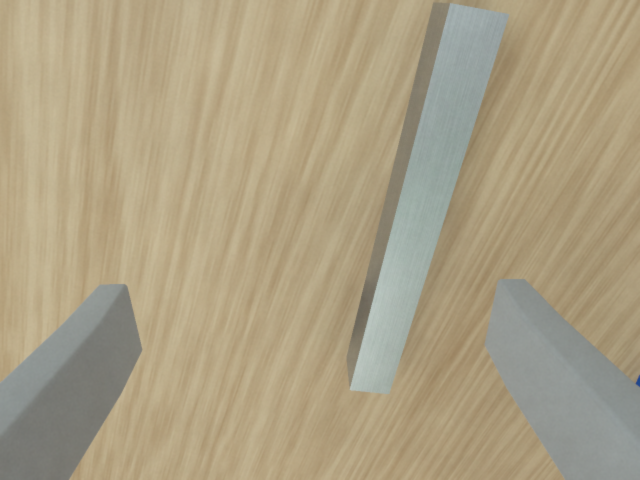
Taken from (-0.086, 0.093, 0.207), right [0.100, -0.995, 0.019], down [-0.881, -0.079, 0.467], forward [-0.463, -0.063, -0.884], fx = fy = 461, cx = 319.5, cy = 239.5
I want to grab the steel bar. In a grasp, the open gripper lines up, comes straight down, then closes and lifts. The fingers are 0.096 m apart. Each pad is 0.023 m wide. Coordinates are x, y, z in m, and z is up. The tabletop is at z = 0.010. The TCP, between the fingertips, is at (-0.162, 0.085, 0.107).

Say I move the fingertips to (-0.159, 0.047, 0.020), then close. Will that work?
Yes
